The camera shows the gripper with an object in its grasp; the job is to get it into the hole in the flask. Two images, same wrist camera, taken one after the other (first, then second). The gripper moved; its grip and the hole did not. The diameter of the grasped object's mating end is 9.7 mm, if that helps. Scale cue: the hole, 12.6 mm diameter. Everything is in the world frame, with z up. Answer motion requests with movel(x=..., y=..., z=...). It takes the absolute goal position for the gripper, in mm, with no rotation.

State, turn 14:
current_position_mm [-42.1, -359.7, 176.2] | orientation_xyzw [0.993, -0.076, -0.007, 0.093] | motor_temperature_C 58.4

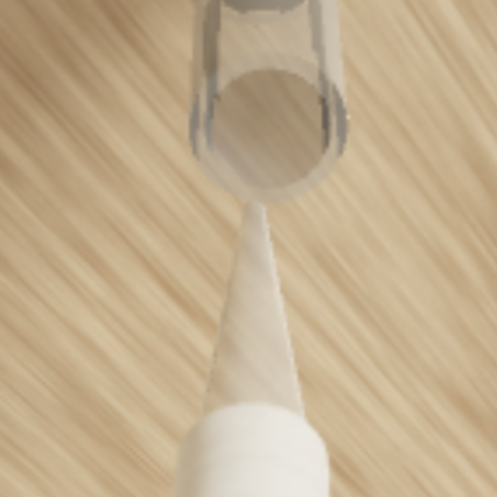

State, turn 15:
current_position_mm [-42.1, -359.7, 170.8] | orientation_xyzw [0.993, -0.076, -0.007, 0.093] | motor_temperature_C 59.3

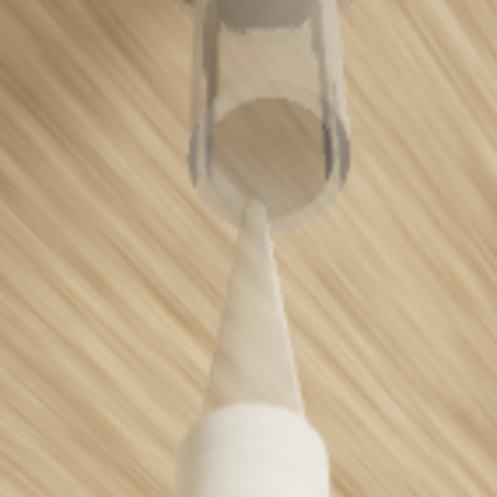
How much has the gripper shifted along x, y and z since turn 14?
[0.0, 0.0, -5.4]
